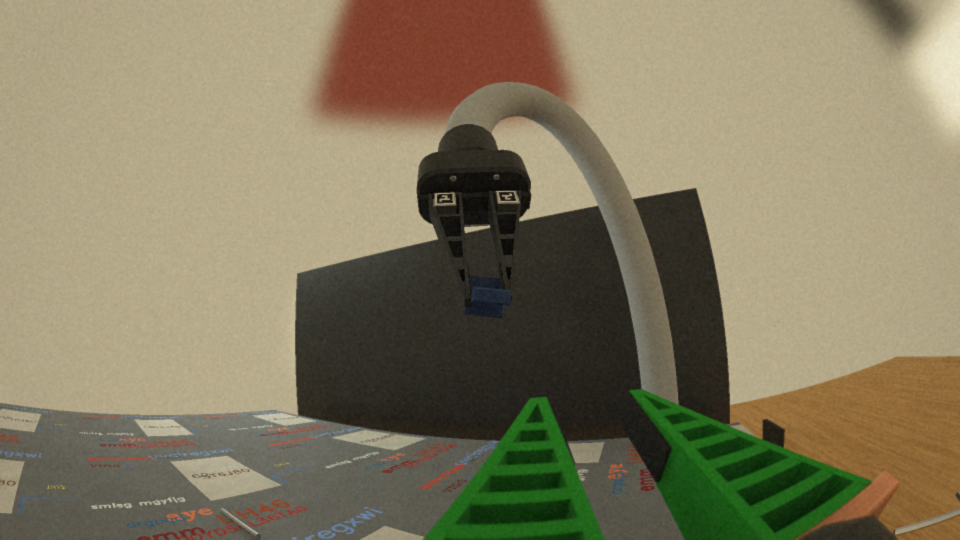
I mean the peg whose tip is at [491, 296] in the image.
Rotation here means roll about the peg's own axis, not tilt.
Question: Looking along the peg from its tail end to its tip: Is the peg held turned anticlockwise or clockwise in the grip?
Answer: anticlockwise
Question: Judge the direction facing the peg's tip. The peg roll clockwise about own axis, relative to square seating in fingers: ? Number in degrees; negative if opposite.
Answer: 9
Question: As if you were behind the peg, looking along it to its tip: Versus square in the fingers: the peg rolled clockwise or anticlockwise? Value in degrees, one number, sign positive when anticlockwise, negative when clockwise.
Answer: 9
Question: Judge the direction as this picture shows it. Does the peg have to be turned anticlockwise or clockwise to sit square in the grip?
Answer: anticlockwise
